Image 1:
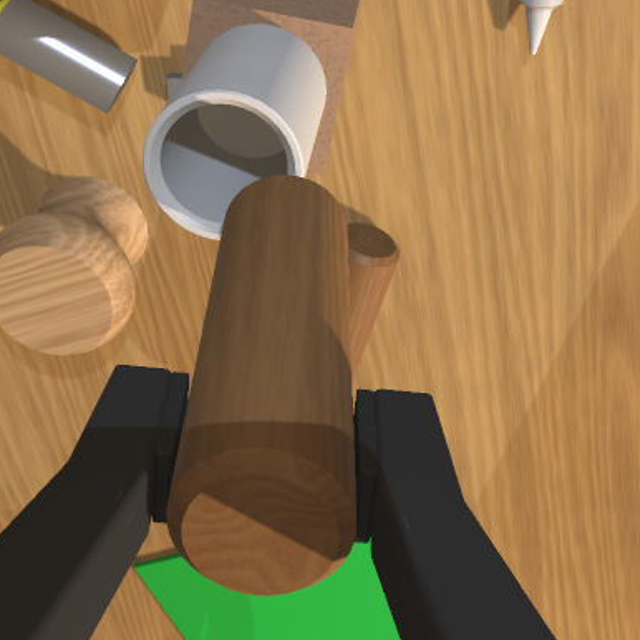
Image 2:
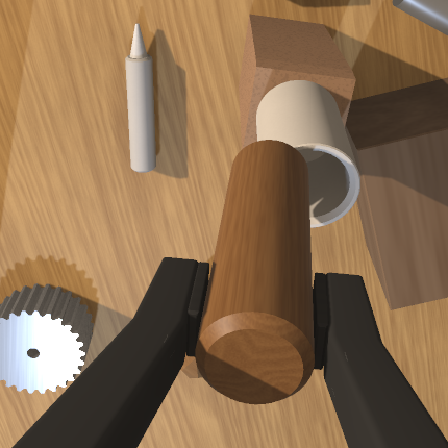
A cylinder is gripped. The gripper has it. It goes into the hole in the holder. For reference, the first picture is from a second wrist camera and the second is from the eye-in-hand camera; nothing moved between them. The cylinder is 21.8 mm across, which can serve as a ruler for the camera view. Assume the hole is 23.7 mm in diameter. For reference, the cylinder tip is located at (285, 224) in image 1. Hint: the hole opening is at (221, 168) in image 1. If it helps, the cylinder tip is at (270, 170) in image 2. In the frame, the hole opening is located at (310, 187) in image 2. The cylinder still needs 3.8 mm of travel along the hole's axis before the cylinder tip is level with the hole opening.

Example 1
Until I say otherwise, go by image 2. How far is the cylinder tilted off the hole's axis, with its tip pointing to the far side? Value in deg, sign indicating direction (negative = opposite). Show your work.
Tip at (270, 170)
50 mm back along its center line: (260, 289)
If it were straight, that would be at (281, 298)
The difference has a component of 10.6 px to the near side
At about 3.67 px/mm, that's 10.6 / 3.67 = 2.9 mm
Its back end leans asin(2.9 / 50) = 3° that way, so its tip points to the far side
So: 3

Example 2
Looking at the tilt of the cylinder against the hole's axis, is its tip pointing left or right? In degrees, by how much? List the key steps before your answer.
Tip at (270, 170)
50 mm back along its center line: (260, 289)
If it were straight, that would be at (281, 298)
The difference has a component of 19.2 px left
At about 4.74 px/mm, that's 19.2 / 4.74 = 4.1 mm
Its back end leans asin(4.1 / 50) = 5° that way, so its tip points right
So: 5 degrees right

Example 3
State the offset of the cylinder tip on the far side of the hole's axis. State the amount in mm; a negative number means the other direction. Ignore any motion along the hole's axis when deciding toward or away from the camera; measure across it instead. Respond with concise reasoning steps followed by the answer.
Image 2: tip at (270, 170), hole at (310, 187)
Image 1: tip at (285, 224), hole at (221, 168)
Let g be the gap along the axis, d the offset away from image 2's camera, and s the offset to the right in image 2
s ≈ -10.9 mm
In image 2 it looks -6.6 mm out along the axis: 0.56 g + 0.83 d + 0.04 s = -6.6
In image 1 it looks 4.2 mm out along the axis: 0.44 g - 0.77 d + 0.47 s = 4.2
Solving: g = 3.8 mm, d = -10.0 mm
So: -10.0

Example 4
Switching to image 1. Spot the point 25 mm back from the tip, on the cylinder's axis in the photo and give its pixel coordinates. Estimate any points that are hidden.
(279, 304)

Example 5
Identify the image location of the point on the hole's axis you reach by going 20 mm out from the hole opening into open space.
(198, 217)

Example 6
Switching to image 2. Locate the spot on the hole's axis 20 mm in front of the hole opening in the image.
(318, 230)

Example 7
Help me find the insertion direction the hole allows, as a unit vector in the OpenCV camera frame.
[-0.02, -0.42, 0.91]

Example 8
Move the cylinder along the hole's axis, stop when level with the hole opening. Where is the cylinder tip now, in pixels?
(269, 163)

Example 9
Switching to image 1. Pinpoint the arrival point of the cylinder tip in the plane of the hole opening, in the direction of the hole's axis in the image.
(288, 215)
